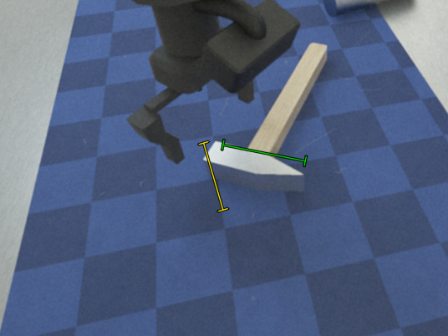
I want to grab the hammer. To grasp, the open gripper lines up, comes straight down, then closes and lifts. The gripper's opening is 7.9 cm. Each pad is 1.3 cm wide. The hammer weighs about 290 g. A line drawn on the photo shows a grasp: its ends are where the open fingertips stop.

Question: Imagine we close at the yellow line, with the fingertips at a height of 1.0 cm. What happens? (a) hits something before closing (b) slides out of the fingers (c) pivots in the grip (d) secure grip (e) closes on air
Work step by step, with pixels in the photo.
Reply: Open fingertips: [203, 143] and [222, 209]
Way in: clear.
The fingers overlap it by 1.2 cm from their tips.
They meet a corner or a slope.
That's too steep for friction to hold.
Answer: b
